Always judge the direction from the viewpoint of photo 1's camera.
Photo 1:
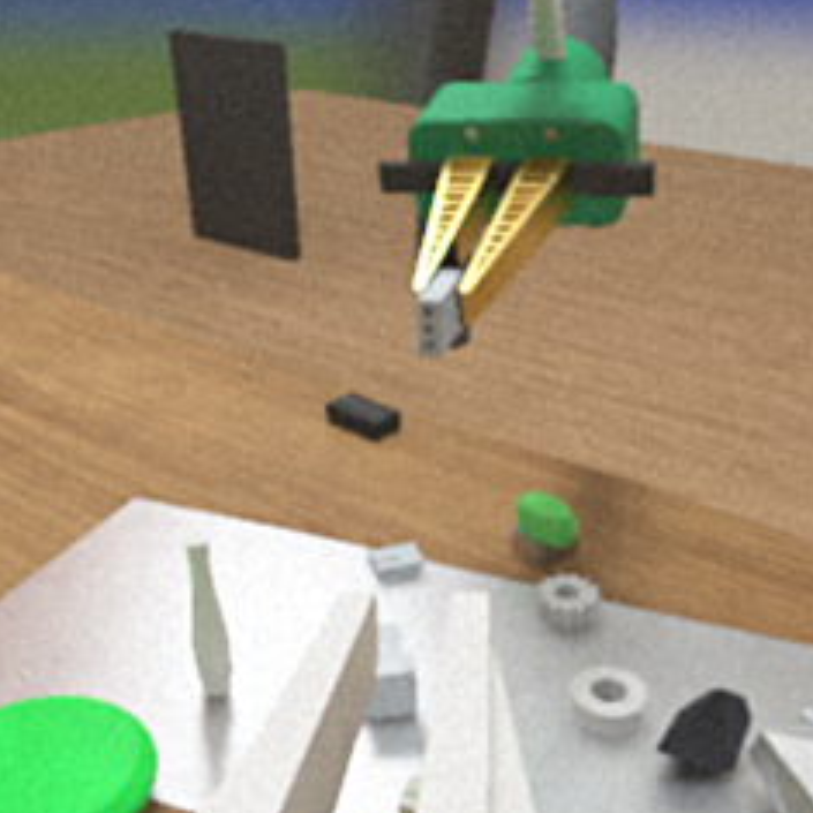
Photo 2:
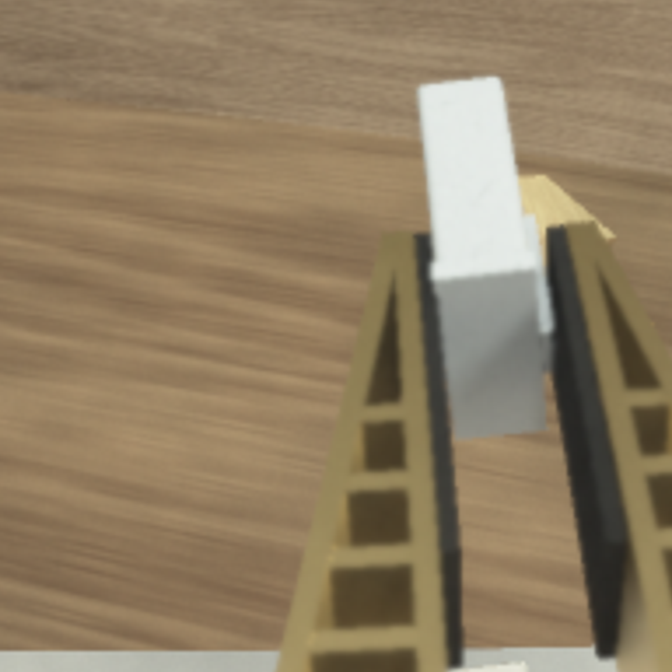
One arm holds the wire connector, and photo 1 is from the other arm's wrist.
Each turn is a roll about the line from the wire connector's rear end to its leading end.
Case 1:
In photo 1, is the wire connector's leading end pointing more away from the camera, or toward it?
toward

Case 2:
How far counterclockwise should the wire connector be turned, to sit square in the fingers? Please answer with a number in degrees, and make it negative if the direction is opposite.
4
